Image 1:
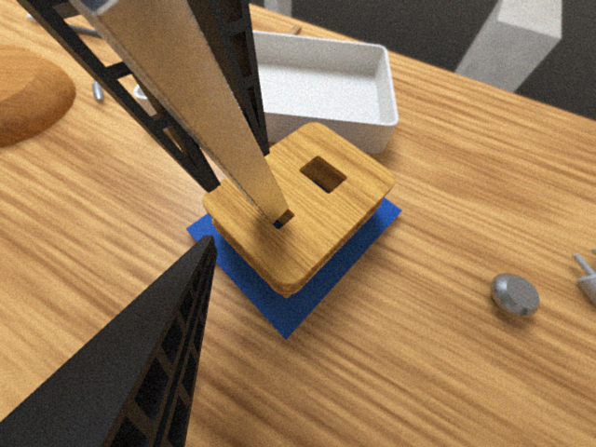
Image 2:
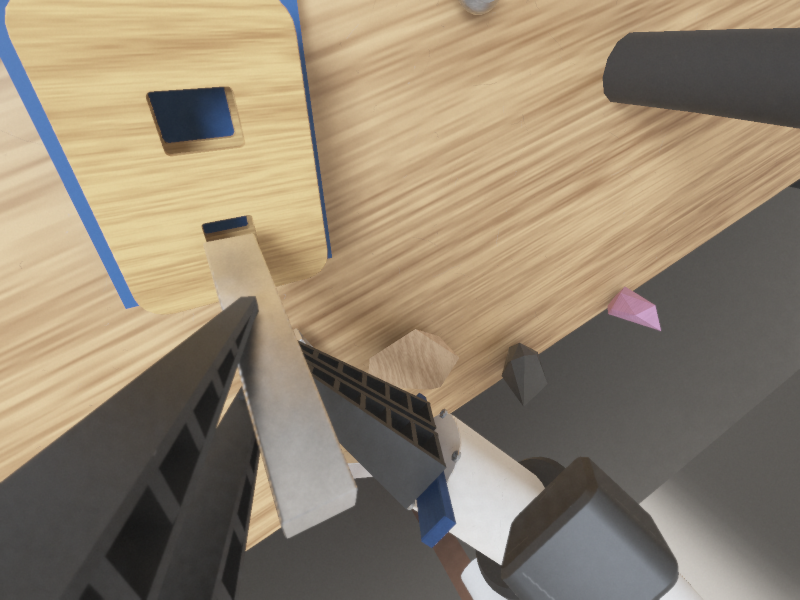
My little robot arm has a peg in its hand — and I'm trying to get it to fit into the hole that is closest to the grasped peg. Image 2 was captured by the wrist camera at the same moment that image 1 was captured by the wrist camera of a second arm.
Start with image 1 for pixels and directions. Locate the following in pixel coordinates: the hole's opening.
(275, 212)
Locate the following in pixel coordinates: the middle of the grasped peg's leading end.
(269, 205)
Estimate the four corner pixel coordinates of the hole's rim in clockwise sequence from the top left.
(255, 209), (273, 195), (295, 215), (278, 230)
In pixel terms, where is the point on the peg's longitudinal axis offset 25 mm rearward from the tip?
(255, 184)
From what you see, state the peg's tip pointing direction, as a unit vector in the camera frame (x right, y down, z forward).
[0.14, 0.29, 0.95]
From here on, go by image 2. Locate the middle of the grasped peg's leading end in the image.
(232, 251)
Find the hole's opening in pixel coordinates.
(231, 235)
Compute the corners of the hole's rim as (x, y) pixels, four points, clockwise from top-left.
(200, 223), (251, 214), (259, 246), (211, 257)
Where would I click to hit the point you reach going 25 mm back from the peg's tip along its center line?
(248, 298)
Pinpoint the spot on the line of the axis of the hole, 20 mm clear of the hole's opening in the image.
(240, 256)
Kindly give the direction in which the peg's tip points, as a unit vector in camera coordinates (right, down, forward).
[-0.45, -0.69, 0.57]
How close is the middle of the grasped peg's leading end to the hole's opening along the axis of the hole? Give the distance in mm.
8.2 mm
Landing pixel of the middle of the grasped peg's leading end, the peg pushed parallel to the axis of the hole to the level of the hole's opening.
(229, 242)
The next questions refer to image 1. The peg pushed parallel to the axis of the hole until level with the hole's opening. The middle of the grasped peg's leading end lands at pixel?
(270, 213)
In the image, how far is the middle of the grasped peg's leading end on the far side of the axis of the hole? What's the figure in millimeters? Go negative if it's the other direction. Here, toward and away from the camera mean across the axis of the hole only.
-0.5
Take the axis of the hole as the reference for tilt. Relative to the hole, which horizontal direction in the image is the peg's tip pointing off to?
Right
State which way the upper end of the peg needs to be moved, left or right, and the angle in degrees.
Right, 12 degrees
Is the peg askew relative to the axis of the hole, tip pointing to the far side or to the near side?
far side
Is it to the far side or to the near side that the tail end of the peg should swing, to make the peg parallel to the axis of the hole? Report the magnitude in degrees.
far side, 10°
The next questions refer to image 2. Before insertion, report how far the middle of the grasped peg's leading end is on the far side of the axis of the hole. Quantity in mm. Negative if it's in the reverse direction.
2.4
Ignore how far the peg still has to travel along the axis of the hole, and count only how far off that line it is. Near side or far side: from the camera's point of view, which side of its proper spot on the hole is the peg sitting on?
Far side
